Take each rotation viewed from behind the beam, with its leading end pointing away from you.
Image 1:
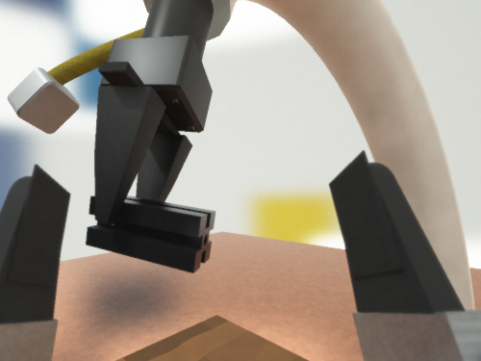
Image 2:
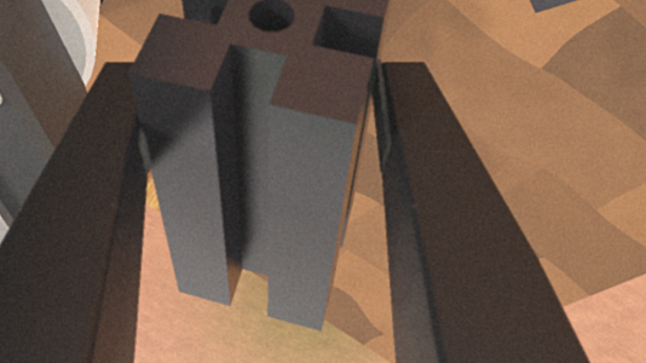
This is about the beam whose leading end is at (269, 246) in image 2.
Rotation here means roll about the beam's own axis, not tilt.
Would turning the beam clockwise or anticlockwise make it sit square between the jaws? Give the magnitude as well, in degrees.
Anticlockwise, 16°
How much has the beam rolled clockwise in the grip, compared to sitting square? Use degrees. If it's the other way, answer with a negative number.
16
